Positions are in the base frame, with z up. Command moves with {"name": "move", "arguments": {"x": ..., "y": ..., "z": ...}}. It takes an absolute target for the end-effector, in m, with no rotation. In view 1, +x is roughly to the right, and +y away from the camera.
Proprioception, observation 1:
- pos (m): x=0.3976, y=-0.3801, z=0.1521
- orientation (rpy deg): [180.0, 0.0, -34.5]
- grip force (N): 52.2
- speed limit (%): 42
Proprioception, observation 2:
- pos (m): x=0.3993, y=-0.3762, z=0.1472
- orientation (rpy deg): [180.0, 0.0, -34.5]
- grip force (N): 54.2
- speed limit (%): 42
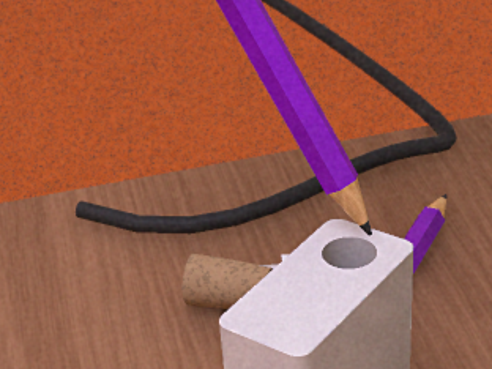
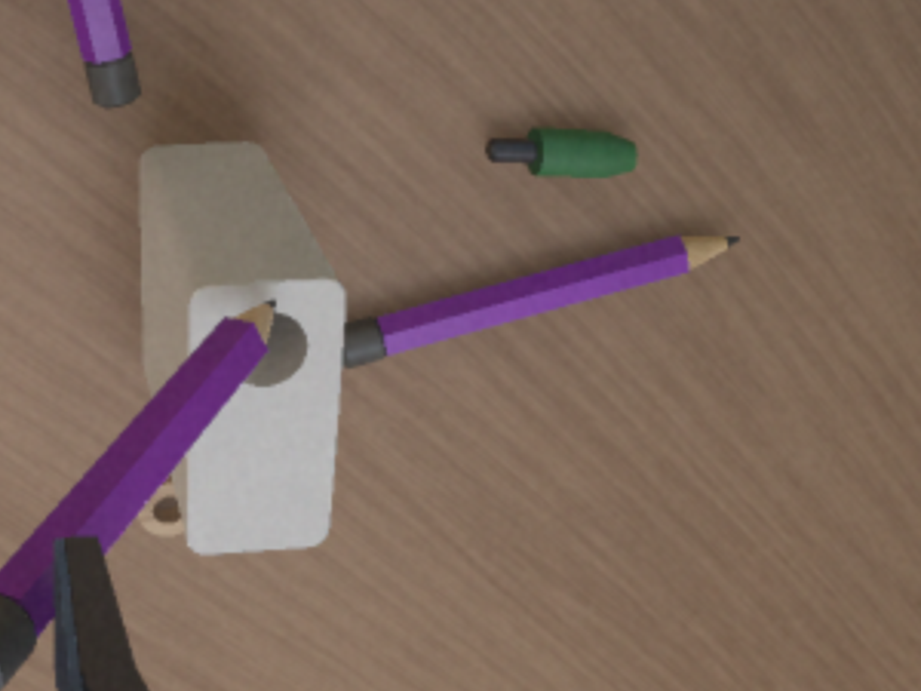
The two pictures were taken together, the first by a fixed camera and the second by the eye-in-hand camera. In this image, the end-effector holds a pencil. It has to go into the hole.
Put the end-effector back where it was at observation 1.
{"name": "move", "arguments": {"x": 0.3976, "y": -0.3801, "z": 0.1521}}

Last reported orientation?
[180.0, 0.0, -34.5]

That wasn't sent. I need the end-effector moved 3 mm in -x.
{"name": "move", "arguments": {"x": 0.3963, "y": -0.3762, "z": 0.1472}}
